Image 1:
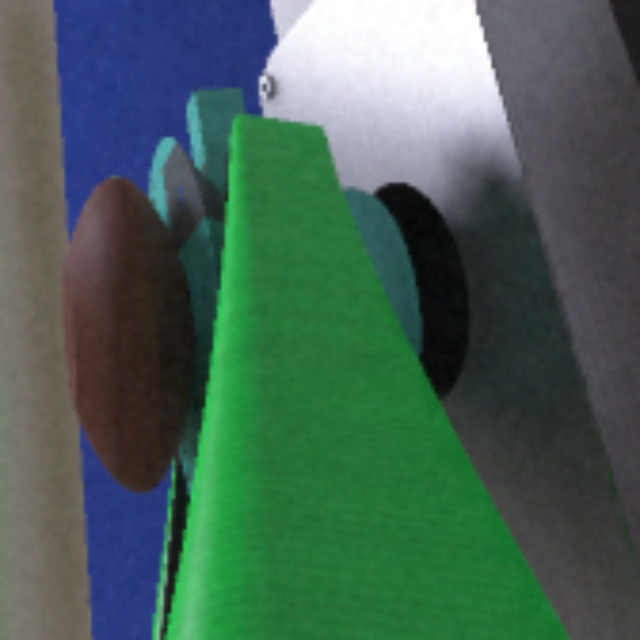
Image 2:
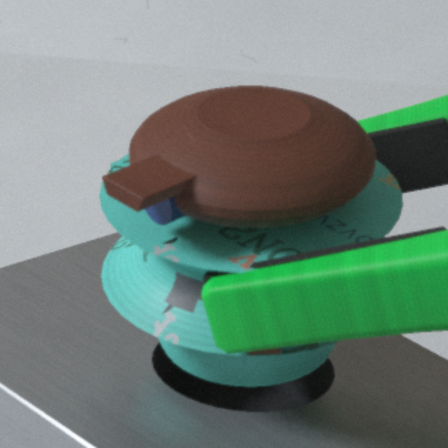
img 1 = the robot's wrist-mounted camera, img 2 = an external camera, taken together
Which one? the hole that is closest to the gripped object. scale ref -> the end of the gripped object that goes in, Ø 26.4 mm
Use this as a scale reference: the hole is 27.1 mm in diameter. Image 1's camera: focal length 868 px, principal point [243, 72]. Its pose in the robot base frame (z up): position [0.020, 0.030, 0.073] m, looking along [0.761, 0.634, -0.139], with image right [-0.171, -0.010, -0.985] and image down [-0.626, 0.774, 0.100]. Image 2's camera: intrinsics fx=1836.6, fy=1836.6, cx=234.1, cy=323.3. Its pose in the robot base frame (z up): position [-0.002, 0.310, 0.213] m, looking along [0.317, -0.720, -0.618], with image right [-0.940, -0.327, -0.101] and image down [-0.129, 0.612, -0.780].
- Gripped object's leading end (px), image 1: [371, 294]
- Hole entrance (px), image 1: [402, 291]
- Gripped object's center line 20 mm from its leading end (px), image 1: [212, 316]
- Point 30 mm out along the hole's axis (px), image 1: [170, 314]
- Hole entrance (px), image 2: [243, 364]
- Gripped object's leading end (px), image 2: [247, 337]
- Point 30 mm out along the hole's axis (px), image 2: [263, 177]
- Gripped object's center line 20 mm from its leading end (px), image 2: [250, 218]
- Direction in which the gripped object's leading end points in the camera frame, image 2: [-0.02, 0.84, 0.55]
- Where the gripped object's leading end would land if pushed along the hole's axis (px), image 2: [244, 364]
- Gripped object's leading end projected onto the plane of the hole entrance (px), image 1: [403, 291]

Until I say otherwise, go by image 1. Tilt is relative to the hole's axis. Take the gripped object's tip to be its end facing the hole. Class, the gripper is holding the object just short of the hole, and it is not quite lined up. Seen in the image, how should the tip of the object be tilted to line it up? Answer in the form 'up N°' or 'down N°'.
down 2°

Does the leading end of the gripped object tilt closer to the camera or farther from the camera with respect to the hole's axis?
Closer

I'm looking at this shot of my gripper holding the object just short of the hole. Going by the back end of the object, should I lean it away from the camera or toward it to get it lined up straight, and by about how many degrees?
Toward the camera, 6°

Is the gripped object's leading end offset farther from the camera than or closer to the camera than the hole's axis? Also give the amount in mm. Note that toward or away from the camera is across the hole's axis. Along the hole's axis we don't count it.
0 mm
